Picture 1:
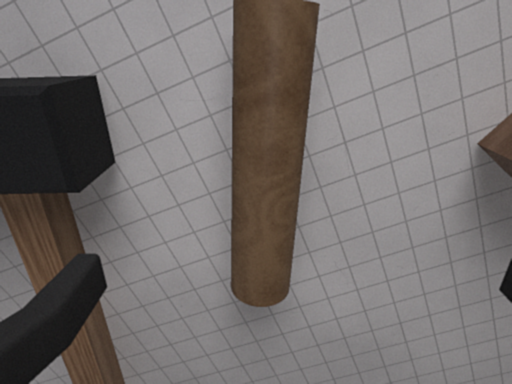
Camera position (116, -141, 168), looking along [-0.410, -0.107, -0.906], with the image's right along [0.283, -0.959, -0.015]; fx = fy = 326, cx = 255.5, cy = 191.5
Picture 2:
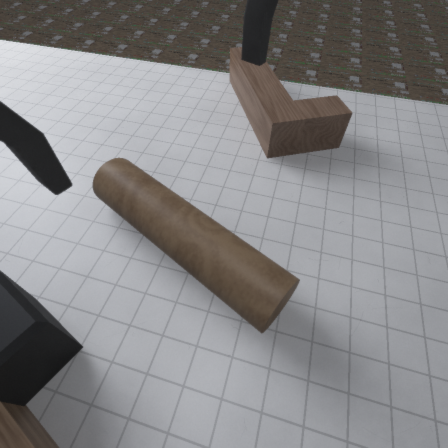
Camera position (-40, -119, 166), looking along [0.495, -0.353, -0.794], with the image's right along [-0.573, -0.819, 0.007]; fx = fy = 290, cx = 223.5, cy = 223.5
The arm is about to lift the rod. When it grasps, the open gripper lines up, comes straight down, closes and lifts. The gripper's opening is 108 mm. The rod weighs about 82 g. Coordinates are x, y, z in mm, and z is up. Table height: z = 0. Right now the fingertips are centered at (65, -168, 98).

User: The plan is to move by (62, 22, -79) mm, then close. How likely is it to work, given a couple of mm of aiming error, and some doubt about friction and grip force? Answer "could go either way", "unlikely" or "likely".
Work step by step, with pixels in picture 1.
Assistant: Open fingertips: (148, 17) and (415, 16)
Their height above the table: 18 mm
Way in: clear.
The fingers overlap it by 16 mm from their tips.
Width at the pads: 34 mm
Once gripped, the pads press on it about 5° from head-on.
Weight: about 82 g
Center of mass: (266, 171), 69 mm horizontally from the middle of where it's gripped
The pads can hold that.
Answer: likely
